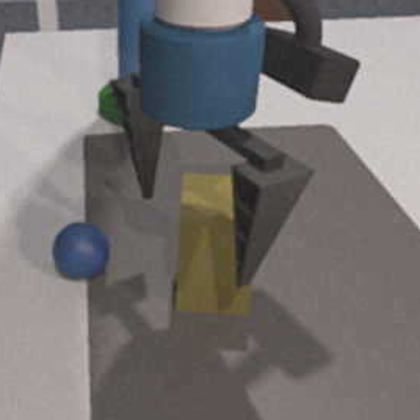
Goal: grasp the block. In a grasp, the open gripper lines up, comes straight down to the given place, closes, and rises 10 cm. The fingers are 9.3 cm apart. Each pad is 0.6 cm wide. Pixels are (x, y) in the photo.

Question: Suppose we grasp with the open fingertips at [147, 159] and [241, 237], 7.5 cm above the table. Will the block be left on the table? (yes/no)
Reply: yes
